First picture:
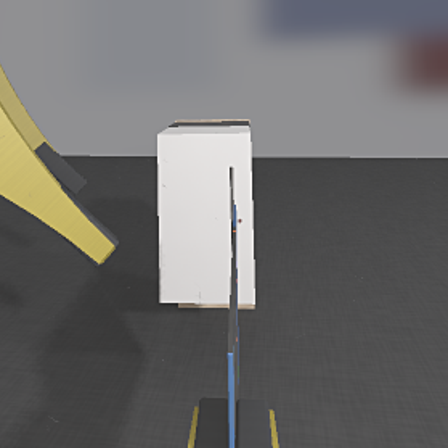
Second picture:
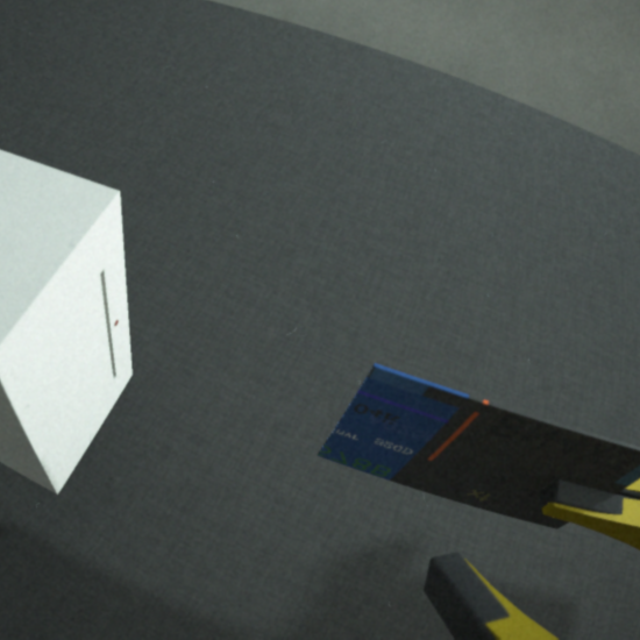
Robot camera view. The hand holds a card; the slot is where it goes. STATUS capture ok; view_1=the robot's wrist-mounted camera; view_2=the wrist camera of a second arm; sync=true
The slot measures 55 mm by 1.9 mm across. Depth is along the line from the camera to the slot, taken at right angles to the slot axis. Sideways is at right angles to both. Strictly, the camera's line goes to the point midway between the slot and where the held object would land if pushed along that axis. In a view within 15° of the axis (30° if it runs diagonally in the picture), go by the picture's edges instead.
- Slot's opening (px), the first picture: (232, 220)
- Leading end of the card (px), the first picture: (236, 280)
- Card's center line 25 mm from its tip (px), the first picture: (235, 318)
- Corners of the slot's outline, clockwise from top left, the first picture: (229, 167), (233, 167), (235, 274), (232, 274)
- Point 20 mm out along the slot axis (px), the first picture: (232, 234)
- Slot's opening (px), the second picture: (109, 332)
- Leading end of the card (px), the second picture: (342, 416)
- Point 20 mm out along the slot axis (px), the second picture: (174, 360)
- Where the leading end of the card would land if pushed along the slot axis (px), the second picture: (113, 326)
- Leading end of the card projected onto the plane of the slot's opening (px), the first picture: (237, 220)
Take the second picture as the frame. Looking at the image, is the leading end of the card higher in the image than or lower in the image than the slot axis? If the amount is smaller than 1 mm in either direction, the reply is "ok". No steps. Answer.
Higher
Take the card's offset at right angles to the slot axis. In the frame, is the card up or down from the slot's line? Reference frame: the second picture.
It's up from the line in the frame.
